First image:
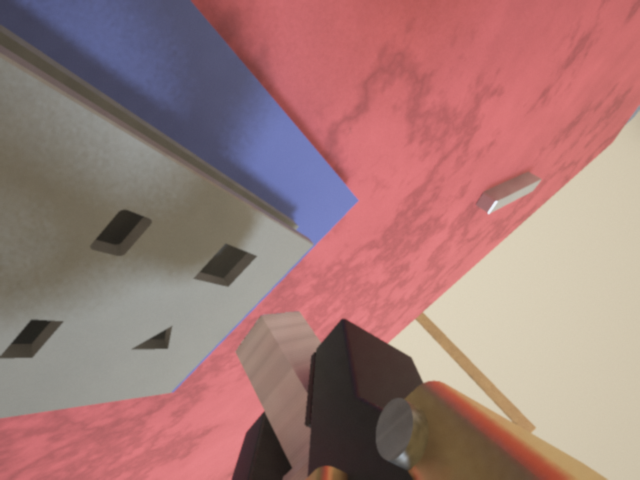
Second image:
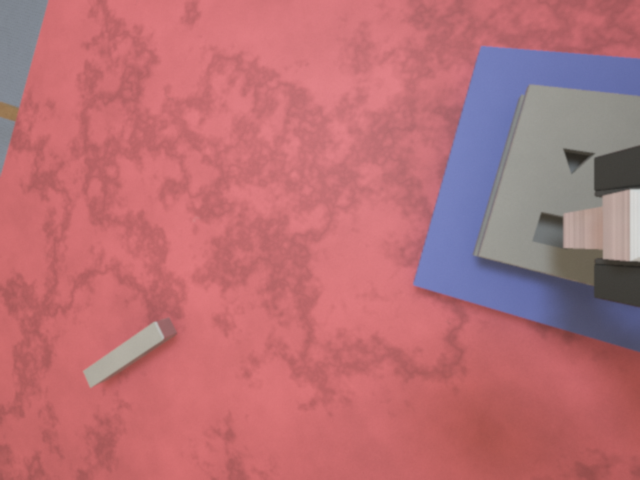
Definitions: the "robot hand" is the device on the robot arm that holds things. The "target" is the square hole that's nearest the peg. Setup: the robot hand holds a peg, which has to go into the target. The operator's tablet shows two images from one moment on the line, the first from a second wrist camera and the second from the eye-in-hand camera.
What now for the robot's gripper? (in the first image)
Turn the peg 15 degrees clockwise, as seen from its back end. Move the peg 0.7 mm left. Then push it straight in.
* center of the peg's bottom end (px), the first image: (267, 328)
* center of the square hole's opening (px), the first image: (227, 266)
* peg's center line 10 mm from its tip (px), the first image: (288, 365)
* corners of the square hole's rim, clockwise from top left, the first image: (225, 243), (257, 256), (228, 287), (192, 278)
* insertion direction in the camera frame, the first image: [-0.57, -0.63, 0.53]
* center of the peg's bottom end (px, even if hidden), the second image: (583, 230)
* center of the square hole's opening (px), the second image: (554, 230)
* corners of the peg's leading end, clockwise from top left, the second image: (564, 215), (601, 214), (601, 246), (564, 245)
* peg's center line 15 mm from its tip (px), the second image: (611, 228)
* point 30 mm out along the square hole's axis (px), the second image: (598, 227)
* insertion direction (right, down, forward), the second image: [0.28, 0.00, 0.96]
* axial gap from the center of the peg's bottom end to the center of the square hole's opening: 21.9 mm
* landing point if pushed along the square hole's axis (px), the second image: (553, 232)
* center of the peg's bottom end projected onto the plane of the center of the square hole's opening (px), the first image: (229, 264)
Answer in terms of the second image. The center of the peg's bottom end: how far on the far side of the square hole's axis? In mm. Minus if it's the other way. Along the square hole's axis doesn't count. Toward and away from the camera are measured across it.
-0.3
